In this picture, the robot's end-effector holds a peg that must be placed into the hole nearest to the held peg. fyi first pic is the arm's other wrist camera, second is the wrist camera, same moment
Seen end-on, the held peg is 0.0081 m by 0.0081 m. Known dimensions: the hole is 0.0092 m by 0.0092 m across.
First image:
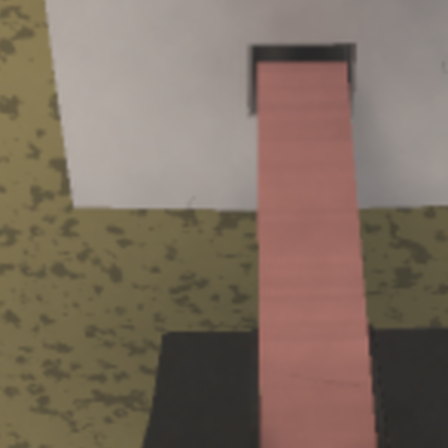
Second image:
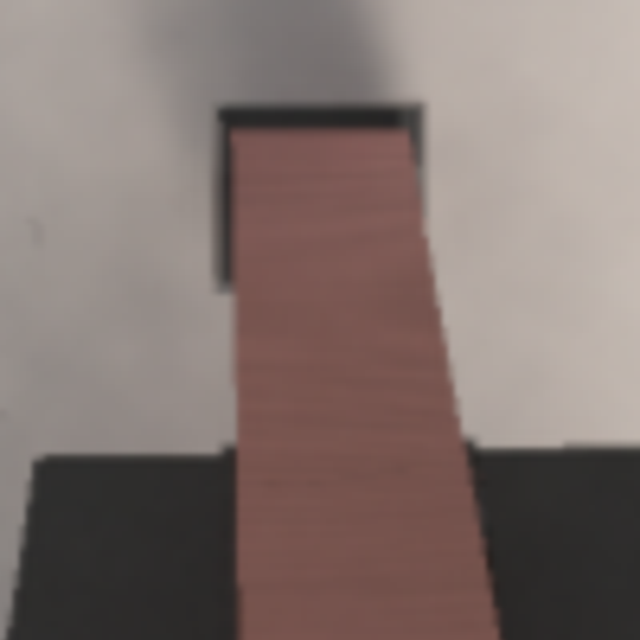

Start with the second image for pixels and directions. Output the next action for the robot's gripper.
It's lined up and straight, so guide it straight in.

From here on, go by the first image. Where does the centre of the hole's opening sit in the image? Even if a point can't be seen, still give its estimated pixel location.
(301, 83)

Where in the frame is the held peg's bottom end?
(301, 94)

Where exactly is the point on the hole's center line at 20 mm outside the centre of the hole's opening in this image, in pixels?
(308, 250)

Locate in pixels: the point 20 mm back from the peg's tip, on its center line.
(308, 264)

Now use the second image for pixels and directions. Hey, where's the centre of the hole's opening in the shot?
(319, 199)

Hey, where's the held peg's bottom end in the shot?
(320, 211)

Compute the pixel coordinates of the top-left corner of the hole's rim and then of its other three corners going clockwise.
(219, 110), (418, 108), (417, 285), (221, 288)

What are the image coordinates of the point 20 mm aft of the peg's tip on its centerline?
(337, 401)

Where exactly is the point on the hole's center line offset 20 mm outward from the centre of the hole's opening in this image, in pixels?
(335, 385)

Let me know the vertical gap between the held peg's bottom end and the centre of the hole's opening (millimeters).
1.5

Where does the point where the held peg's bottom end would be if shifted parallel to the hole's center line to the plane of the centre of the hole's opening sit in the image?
(319, 199)

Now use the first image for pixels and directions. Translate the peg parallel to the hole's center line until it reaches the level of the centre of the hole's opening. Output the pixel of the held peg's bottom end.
(300, 83)
